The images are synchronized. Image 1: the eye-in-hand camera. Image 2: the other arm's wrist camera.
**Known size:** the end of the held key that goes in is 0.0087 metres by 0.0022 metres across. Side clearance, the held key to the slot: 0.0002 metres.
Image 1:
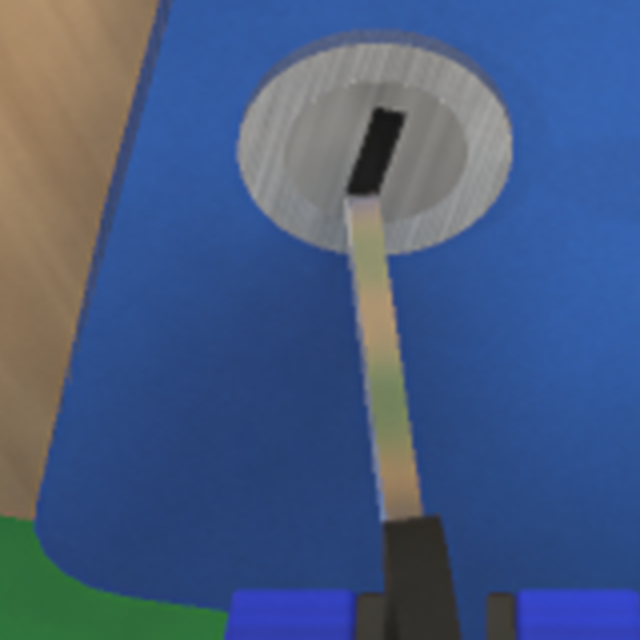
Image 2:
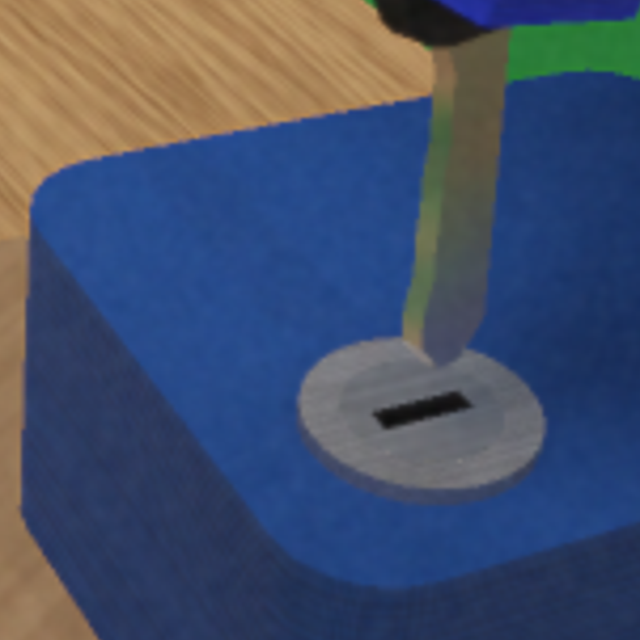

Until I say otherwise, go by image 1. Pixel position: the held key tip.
(360, 207)
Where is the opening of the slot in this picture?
(376, 153)
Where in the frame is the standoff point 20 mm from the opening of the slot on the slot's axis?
(372, 350)
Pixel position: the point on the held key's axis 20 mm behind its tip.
(390, 428)
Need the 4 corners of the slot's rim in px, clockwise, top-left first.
(374, 106), (407, 113), (377, 198), (344, 192)
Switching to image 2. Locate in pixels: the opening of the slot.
(422, 410)
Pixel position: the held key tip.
(438, 359)
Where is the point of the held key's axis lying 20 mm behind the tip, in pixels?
(456, 149)
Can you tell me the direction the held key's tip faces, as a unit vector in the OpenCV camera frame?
[-0.06, 0.84, 0.55]
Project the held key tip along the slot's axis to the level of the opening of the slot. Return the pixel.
(429, 417)
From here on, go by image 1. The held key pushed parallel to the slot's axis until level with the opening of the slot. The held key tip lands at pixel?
(362, 150)
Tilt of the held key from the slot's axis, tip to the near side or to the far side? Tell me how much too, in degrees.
2° to the near side
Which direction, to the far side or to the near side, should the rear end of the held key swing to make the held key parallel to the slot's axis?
Near side
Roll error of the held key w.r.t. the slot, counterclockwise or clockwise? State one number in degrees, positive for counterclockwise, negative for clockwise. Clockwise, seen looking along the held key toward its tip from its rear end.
17
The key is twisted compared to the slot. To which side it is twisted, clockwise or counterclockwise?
Counterclockwise
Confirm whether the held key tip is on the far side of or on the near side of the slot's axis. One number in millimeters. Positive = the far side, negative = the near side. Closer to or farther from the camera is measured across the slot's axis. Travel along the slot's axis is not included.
-0.2
